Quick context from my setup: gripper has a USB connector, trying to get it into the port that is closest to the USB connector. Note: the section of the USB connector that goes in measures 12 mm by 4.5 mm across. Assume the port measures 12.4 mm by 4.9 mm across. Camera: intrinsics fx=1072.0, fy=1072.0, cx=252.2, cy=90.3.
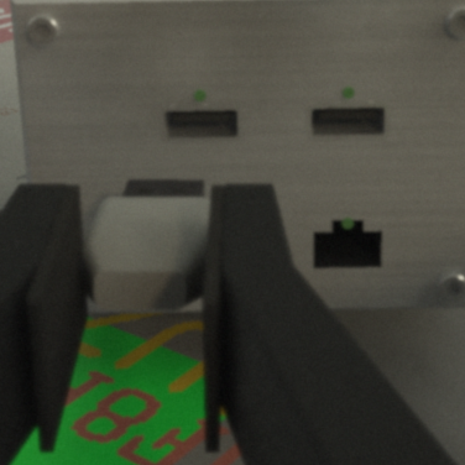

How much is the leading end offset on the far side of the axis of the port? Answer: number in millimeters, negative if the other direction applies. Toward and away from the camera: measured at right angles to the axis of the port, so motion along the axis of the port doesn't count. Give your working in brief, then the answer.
Leading end at (166, 192), port at (201, 124)
Gap along the axis ≈ 17.4 mm
Pushed straight in, it lands at (174, 151)
Its miss has a component of 31.8 px to the far side
Scale that way ≈ 5.45 px/mm
Offset = 31.8 / 5.45 = 5.8 mm
Answer: 5.8

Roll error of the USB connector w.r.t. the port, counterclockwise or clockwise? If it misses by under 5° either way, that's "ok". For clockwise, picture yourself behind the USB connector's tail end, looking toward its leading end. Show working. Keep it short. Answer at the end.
Across its leading end, its midline runs from (128, 192) to (204, 192)
Matched to the port, that would run from (128, 193) to (204, 192)
So it's rolled about 1° clockwise
Answer: ok

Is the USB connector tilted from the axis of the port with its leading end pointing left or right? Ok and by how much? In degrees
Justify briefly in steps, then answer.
Leading end at (166, 192)
30 mm back along its center line: (144, 272)
If it were straight, that would be at (147, 285)
The difference has a component of 4.6 px left
At about 7.71 px/mm, that's 4.6 / 7.71 = 0.6 mm
Its tail end leans asin(0.6 / 30) = 1° that way, so its leading end points right
Answer: Right, 1°

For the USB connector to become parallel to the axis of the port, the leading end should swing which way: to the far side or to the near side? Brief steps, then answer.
If it were straight, the USB connector would be seen about 24° from end-on
It's seen about 21° from end-on
Its tail end leans 24 - 21 = 3° to the near side, so its leading end points to the far side
Answer: Near side
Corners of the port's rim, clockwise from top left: (164, 111), (237, 110), (238, 136), (165, 138)
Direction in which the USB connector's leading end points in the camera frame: [0.02, -0.25, 0.97]
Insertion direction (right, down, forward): [0.01, -0.31, 0.95]
